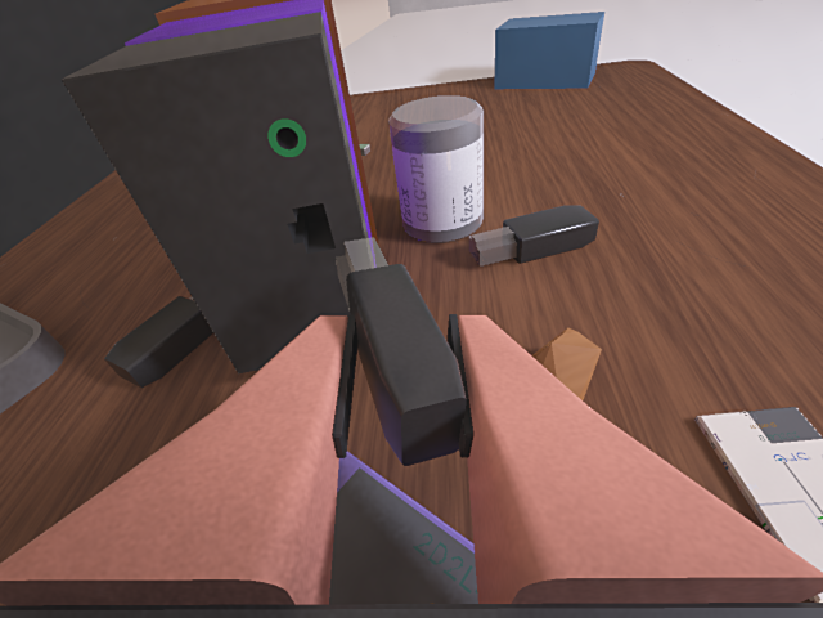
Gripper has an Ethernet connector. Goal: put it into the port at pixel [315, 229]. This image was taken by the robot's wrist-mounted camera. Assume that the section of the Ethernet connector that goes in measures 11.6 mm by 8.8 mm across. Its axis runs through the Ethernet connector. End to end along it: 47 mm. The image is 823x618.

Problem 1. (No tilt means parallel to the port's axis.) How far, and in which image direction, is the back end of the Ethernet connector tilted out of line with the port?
8.5° to the right
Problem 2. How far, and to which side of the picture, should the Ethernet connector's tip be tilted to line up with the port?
8.5° to the right
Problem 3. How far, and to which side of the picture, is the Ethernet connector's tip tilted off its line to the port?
8.5° to the left
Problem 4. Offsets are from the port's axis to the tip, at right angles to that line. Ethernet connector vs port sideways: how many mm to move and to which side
9.9 mm, left
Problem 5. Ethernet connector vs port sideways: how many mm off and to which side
9.9 mm, right
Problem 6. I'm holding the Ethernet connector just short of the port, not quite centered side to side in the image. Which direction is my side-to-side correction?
Leftward.
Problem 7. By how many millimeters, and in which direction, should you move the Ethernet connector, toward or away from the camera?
3.1 mm toward the camera
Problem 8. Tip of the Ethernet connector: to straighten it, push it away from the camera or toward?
Toward
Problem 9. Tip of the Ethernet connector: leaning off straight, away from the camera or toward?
Away
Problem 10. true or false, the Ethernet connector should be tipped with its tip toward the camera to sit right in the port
true
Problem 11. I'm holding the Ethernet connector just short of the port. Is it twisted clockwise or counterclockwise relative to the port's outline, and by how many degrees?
Clockwise, 7.0 degrees.
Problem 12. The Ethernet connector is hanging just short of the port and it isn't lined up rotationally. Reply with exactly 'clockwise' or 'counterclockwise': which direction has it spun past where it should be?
clockwise
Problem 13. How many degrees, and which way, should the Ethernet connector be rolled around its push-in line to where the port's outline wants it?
7.0° counterclockwise.
